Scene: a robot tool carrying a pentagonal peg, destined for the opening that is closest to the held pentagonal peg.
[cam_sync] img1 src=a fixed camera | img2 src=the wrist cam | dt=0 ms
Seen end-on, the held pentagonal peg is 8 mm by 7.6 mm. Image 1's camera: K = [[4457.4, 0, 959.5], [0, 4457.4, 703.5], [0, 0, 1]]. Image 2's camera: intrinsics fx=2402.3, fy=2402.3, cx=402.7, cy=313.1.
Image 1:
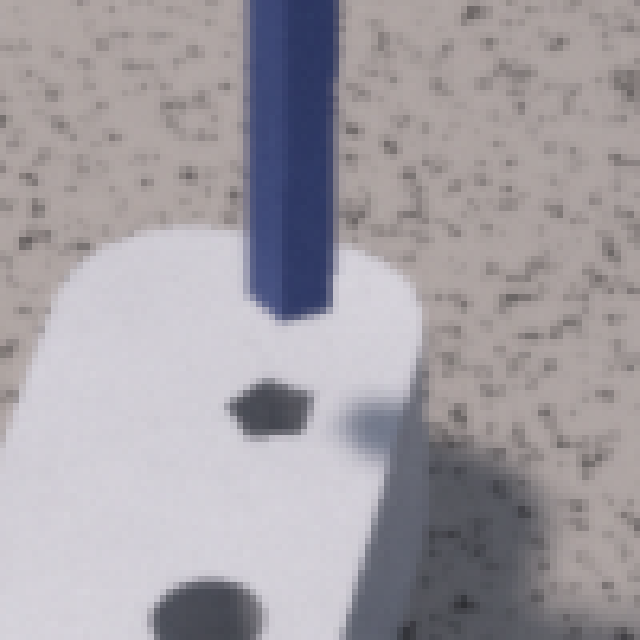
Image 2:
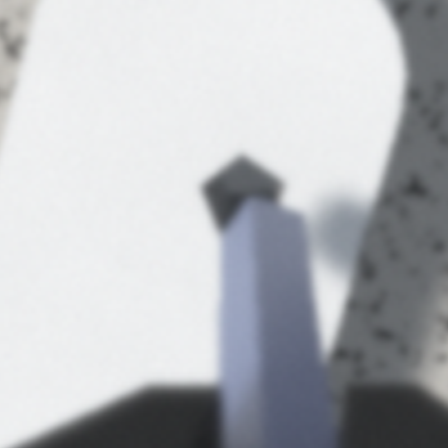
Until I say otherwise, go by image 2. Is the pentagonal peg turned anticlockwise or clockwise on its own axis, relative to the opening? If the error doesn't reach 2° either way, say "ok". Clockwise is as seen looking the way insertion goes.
Anticlockwise
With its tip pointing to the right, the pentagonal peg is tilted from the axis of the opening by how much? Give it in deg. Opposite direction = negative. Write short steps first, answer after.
Tip at x=266, y=239
50 mm back along its center line: x=279, y=414
If it were straight, that would be at x=243, y=392
The difference has a component of 35.1 px to the right
At about 14.62 px/mm, that's 35.1 / 14.62 = 2.4 mm
Its back end leans asin(2.4 / 50) = 3° that way, so its tip points to the left
=> -3
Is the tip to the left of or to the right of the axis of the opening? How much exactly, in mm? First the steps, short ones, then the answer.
Tip at x=266, y=239, opening at x=243, y=198
Gap along the axis ≈ 14.9 mm
Pushed straight in, it lands at x=271, y=206
Its miss has a component of 27.4 px to the right
Scale that way ≈ 10.59 px/mm
Offset = 27.4 / 10.59 = 2.6 mm
=> 2.6 mm right
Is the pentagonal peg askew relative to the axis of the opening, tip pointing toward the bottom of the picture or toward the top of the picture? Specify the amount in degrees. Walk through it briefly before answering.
Tip at x=266, y=239
50 mm back along its center line: x=279, y=414
If it were straight, that would be at x=243, y=392
The difference has a component of 22.9 px toward the bottom of the picture
At about 14.05 px/mm, that's 22.9 / 14.05 = 1.6 mm
Its back end leans asin(1.6 / 50) = 2° that way, so its tip points toward the top of the picture
=> 2° up
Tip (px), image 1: x=293, y=293
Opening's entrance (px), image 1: x=271, y=409
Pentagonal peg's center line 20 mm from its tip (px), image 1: x=294, y=124
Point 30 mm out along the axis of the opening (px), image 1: x=254, y=159
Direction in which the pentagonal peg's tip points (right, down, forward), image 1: [-0.12, 0.66, 0.74]
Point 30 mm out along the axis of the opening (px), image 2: x=229, y=268
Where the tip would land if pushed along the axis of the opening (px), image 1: x=300, y=413
